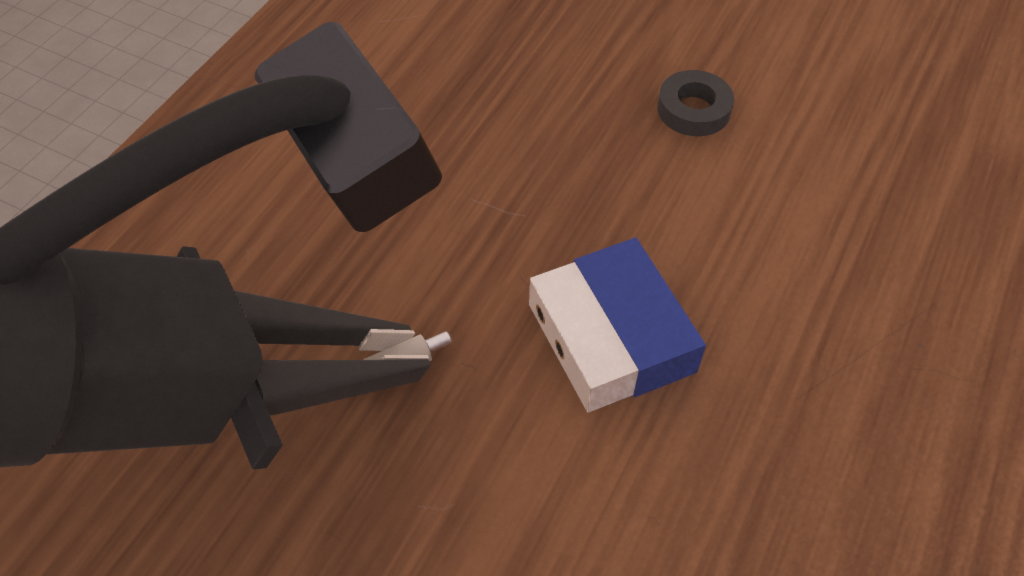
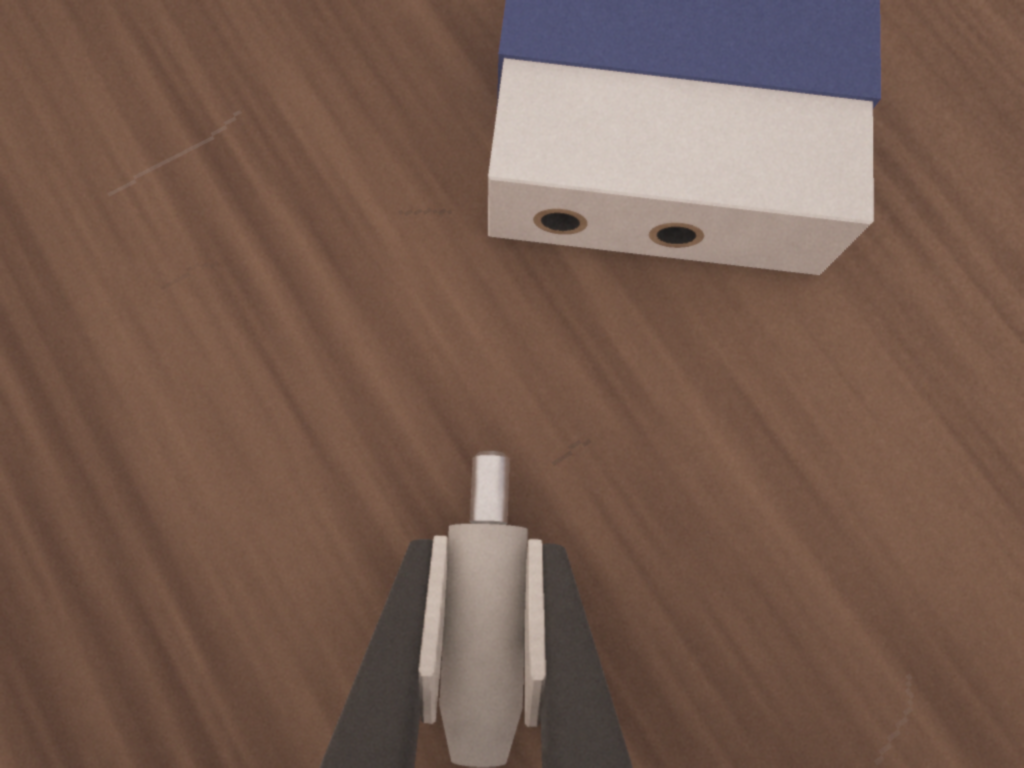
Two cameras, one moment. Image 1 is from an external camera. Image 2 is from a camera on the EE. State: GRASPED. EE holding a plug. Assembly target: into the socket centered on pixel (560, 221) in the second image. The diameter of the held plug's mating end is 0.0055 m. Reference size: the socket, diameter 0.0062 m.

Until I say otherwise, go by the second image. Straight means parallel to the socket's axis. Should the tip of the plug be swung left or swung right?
It should be swung right.
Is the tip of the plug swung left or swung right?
It's swung left.
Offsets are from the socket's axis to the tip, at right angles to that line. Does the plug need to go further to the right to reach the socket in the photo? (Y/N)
Y
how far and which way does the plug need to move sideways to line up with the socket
6.5 mm right
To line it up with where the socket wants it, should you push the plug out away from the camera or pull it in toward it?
Pull in
